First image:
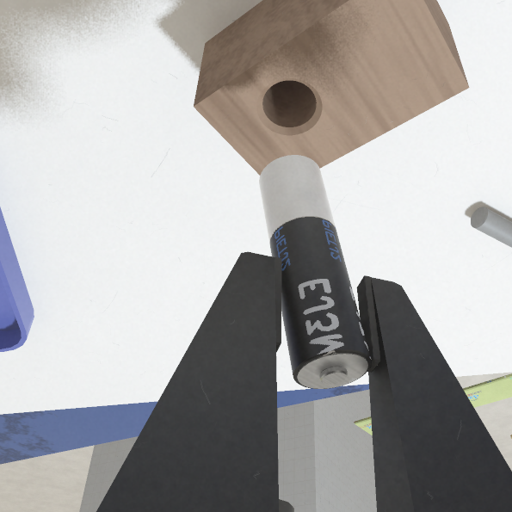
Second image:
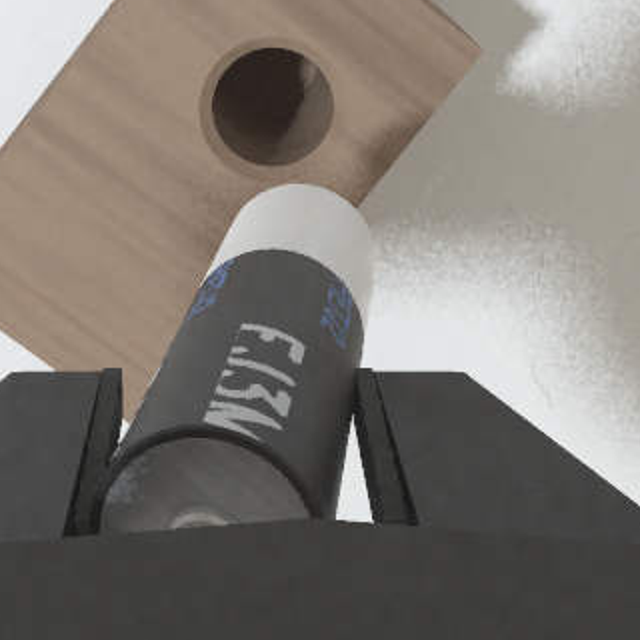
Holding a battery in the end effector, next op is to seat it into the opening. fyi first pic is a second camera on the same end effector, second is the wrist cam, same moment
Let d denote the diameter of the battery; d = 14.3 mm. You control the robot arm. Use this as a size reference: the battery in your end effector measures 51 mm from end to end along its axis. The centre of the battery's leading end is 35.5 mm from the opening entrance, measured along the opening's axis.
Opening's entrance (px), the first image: (289, 108)
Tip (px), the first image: (289, 178)
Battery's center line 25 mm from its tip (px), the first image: (308, 263)
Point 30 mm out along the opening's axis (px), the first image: (288, 181)
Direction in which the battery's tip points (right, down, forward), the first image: [-0.15, -0.81, 0.57]
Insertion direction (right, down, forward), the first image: [0.01, -0.79, 0.61]
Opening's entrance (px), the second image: (273, 110)
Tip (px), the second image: (301, 255)
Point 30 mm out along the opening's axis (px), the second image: (284, 181)
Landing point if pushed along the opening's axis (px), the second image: (284, 156)
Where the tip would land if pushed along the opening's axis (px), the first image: (290, 89)

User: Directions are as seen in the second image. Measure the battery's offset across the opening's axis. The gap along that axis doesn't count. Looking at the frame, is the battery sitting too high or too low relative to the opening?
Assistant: Too low

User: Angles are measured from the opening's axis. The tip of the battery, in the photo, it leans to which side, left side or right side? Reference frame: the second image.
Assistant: right

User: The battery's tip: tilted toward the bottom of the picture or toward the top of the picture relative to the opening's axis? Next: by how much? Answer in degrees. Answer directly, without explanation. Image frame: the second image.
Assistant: 0 deg
